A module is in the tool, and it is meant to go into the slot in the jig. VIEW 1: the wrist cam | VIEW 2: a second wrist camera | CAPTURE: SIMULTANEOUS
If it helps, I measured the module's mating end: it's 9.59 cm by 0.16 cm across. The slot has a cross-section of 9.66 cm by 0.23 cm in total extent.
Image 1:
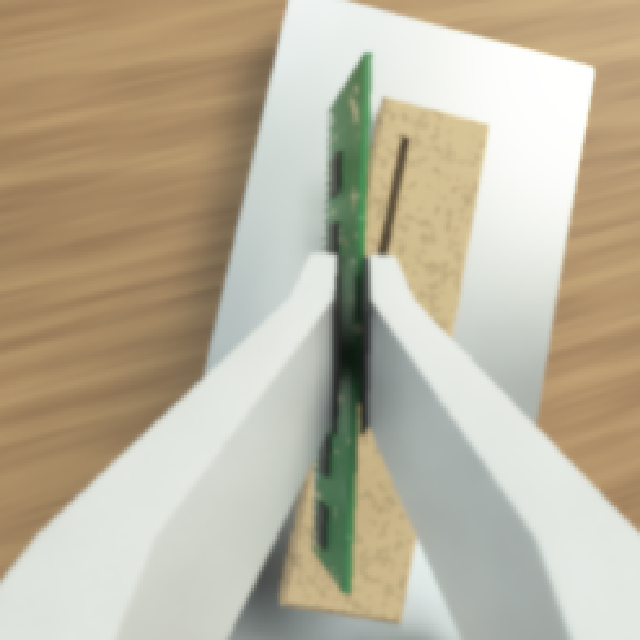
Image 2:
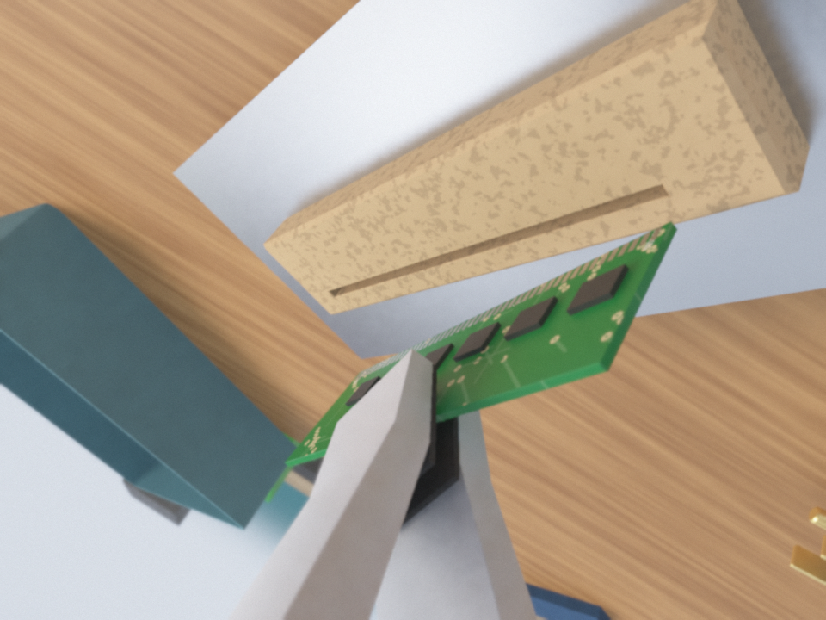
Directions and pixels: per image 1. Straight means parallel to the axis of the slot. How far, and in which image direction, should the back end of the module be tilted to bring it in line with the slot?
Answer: 7° to the left
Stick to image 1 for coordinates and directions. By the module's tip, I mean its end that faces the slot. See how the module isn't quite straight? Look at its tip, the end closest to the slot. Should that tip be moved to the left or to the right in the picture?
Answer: Right
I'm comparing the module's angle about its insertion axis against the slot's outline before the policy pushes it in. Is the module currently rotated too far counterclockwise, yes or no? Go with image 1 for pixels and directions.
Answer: Yes.
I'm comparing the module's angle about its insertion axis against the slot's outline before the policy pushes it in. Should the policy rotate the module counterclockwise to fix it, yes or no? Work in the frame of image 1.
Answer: No.
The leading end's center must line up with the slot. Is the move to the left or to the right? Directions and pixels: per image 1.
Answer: right
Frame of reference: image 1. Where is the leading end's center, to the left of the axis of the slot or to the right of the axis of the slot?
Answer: left
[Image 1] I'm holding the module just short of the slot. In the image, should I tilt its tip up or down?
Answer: Down
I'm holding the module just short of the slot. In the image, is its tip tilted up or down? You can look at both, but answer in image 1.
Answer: Up
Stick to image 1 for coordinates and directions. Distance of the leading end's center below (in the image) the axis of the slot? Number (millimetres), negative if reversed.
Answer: 0.6
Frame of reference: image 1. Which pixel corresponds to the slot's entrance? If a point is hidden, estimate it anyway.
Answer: (367, 330)
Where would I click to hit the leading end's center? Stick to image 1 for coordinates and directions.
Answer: (323, 326)
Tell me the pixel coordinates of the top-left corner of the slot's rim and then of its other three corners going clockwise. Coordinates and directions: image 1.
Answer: (399, 143), (408, 145), (333, 531), (323, 529)
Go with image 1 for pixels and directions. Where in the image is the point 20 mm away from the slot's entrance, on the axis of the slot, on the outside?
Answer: (380, 318)
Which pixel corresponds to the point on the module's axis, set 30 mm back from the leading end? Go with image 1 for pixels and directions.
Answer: (356, 319)
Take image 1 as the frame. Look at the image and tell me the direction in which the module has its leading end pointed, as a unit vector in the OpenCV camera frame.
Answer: [-0.28, 0.03, 0.96]
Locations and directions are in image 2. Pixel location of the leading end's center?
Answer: (474, 320)
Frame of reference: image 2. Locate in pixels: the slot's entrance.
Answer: (452, 256)
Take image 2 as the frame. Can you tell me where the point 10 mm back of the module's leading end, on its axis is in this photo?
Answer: (451, 352)
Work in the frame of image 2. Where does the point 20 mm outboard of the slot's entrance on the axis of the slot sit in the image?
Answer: (408, 326)
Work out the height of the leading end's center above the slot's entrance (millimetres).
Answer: 8.9 mm
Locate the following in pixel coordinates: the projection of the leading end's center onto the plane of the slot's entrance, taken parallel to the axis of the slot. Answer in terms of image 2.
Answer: (491, 290)
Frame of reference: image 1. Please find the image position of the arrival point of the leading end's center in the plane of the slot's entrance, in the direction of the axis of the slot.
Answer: (320, 331)
